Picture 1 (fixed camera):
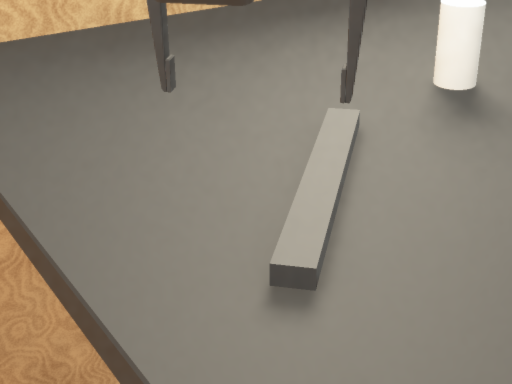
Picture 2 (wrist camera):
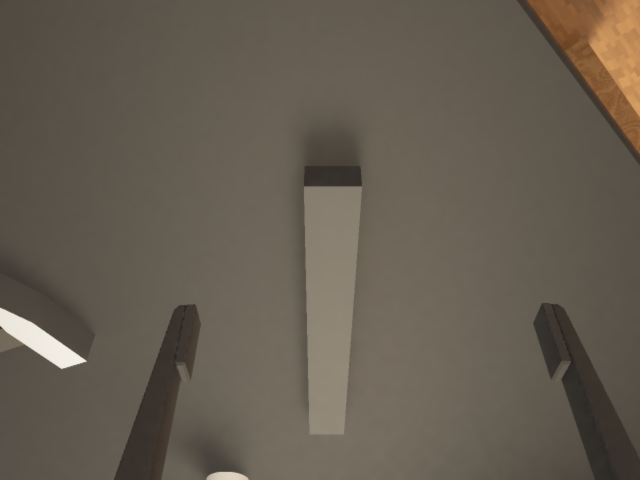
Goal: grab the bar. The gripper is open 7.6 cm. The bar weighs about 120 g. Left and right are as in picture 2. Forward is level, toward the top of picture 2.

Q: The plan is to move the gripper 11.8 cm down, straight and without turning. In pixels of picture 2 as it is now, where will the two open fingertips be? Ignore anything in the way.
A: [246, 56] and [452, 55]

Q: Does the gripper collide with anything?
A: No
